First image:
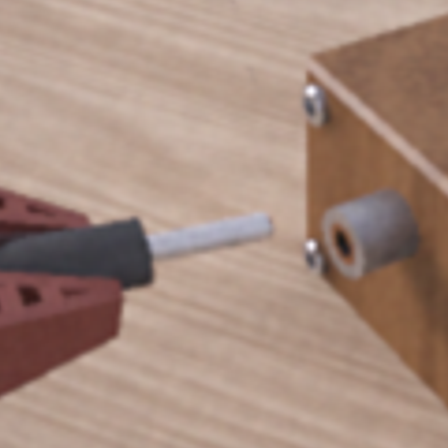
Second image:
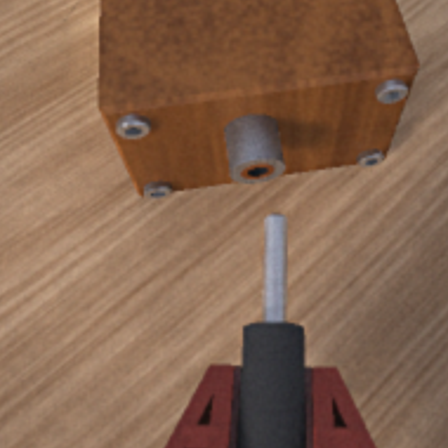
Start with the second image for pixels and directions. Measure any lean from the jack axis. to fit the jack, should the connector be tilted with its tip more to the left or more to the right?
left

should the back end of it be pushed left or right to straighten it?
right

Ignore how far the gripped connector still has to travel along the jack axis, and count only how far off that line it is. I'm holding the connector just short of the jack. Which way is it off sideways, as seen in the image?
Right.

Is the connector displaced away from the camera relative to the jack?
No

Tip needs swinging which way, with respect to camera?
Toward the camera.

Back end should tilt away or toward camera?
away
